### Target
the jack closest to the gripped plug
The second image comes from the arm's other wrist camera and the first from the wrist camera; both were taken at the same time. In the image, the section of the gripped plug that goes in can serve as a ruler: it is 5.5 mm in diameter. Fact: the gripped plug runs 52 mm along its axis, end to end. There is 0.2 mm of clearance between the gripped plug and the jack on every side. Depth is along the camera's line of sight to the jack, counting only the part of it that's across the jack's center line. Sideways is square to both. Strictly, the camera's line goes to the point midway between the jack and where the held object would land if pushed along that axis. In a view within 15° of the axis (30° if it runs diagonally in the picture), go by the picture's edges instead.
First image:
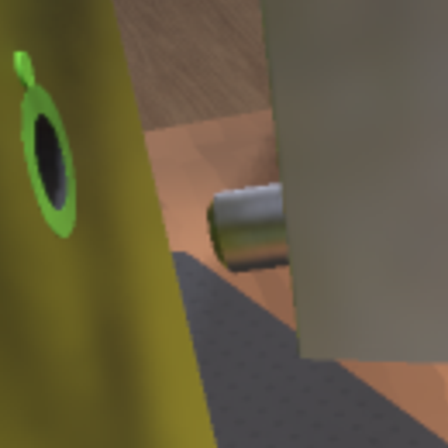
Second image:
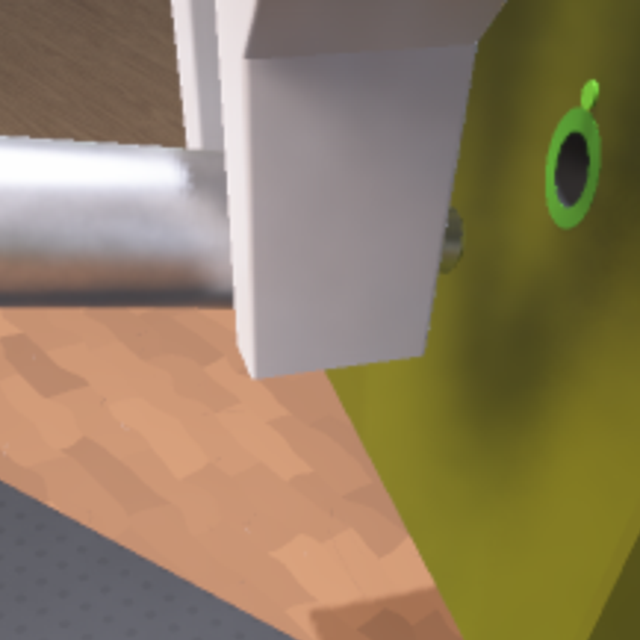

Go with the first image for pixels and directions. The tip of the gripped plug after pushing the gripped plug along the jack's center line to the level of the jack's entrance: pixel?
(75, 236)
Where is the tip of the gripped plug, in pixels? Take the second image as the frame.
(455, 240)
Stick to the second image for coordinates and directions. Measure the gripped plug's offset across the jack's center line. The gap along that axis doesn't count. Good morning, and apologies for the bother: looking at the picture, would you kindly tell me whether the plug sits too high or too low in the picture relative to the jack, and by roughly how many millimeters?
Too low, by 5.0 mm
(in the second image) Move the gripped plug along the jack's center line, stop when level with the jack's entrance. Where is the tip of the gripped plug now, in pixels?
(557, 232)
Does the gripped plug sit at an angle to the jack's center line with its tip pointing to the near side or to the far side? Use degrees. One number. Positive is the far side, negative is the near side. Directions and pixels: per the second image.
+4
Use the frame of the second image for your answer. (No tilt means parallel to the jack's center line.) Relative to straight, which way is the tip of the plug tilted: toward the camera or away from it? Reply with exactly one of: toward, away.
away
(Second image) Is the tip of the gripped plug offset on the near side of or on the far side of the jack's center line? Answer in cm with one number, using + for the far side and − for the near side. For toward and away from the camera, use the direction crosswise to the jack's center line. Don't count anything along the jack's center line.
+0.18
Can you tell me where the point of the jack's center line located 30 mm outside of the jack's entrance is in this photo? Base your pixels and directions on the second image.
(258, 188)
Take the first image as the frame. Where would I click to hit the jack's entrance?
(50, 163)
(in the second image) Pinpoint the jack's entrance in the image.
(571, 170)
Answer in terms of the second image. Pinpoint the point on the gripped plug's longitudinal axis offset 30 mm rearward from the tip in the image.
(137, 230)
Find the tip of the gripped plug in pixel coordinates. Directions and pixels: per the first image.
(215, 235)
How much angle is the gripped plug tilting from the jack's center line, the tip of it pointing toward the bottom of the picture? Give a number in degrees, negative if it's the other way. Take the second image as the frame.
+5
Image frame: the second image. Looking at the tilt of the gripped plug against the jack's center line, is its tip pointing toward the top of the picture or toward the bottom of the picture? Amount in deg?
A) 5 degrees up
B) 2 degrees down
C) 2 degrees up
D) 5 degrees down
D
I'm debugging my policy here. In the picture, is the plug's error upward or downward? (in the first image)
Downward
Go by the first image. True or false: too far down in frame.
True
